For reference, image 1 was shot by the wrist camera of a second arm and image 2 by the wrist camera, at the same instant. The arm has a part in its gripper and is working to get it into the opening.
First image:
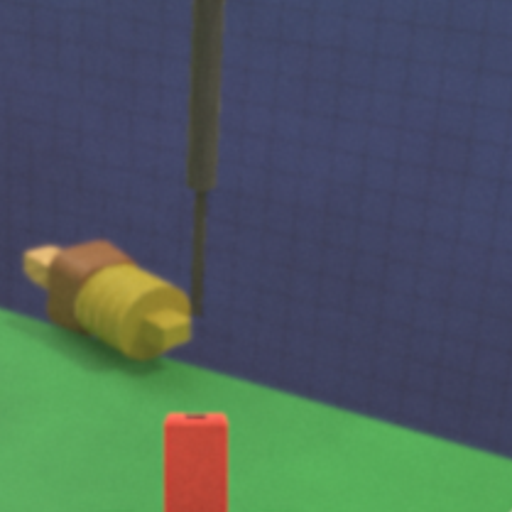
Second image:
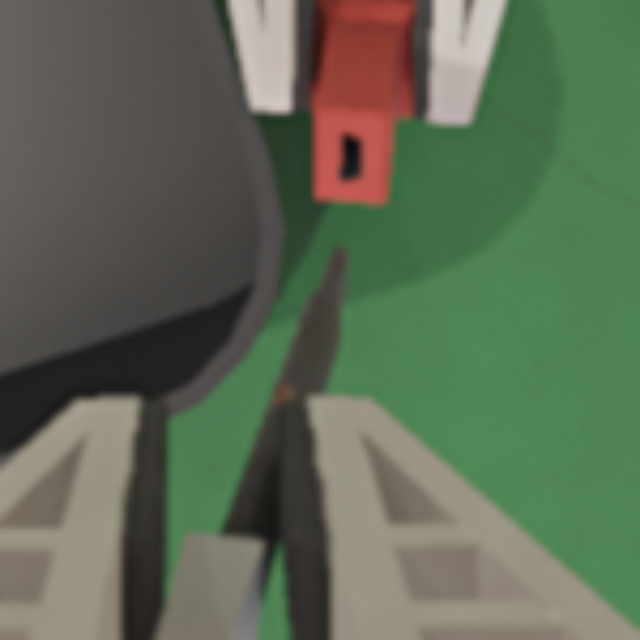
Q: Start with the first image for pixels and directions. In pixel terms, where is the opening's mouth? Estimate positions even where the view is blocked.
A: [195, 416]

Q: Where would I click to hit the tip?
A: [195, 310]

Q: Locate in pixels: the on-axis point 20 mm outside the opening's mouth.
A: [195, 222]

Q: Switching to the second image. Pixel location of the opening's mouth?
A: [351, 158]

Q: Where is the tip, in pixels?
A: [340, 271]

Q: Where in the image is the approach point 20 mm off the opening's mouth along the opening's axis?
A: [331, 314]

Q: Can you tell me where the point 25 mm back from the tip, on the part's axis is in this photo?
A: [300, 390]

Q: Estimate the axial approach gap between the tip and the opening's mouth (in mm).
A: 11.0

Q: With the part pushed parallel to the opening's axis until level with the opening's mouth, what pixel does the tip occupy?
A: [350, 189]

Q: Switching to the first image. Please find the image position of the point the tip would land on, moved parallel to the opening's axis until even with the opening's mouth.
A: [195, 414]

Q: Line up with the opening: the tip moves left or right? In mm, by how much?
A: 0.0 mm

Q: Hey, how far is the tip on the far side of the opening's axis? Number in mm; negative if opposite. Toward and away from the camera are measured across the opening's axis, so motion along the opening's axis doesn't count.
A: 3.2

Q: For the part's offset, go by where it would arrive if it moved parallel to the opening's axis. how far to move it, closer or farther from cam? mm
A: closer, 3.2 mm

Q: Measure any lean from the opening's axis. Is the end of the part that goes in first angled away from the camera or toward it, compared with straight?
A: away

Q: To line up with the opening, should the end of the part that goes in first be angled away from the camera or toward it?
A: toward

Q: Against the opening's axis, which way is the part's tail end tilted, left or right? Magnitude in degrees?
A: 2° right

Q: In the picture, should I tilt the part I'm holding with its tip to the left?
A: No

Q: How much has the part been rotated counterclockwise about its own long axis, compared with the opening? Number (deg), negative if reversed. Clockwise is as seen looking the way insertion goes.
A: 0

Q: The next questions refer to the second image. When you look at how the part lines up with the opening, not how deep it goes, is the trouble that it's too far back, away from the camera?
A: Yes

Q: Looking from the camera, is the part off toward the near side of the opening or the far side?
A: Far side
